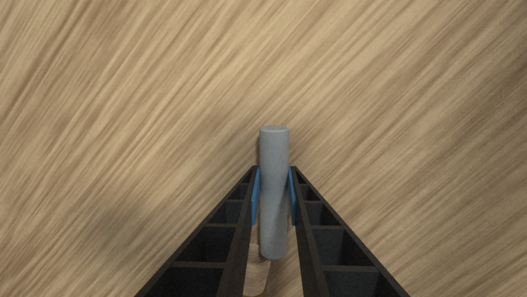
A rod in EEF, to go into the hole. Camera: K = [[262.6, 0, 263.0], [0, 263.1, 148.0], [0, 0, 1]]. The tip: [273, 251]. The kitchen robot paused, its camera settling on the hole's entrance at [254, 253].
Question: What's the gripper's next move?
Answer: Tilt the rod's tail end 11° right, pivoting on its tip. Move the rod 8.5 mm left and 3.3 mm toward the camera. Then push it straight in.
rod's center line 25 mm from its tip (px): [273, 204]
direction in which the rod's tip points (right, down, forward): [0.00, 0.97, 0.26]
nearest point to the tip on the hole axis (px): [255, 251]
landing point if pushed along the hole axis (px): [272, 254]
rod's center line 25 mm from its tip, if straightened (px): [284, 205]
